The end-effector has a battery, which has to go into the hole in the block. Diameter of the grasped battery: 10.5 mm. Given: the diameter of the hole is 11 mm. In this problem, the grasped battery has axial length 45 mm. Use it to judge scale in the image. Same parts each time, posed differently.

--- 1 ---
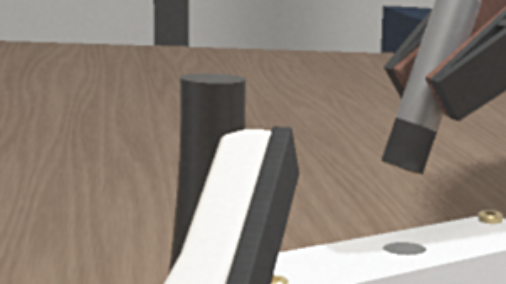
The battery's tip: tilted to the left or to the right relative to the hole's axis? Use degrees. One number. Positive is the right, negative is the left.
-16
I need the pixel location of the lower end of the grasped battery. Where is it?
(401, 168)
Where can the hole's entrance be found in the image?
(404, 248)
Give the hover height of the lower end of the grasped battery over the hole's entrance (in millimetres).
21

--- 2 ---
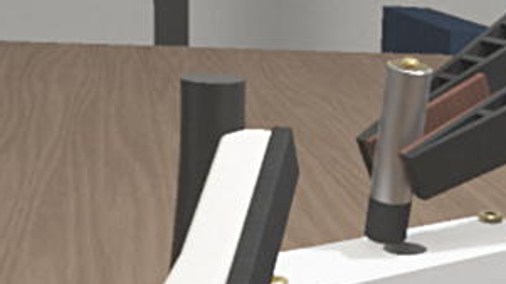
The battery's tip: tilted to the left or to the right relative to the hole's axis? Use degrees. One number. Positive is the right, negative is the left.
-5
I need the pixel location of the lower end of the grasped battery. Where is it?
(385, 236)
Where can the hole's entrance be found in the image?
(404, 248)
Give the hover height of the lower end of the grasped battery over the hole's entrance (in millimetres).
2

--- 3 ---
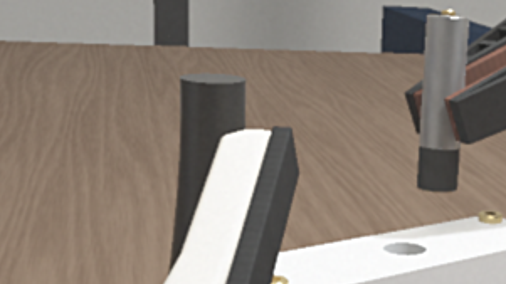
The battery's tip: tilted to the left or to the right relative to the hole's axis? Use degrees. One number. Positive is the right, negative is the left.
0
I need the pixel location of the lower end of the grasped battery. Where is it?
(436, 189)
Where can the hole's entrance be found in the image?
(404, 248)
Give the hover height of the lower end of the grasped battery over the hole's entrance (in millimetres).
12
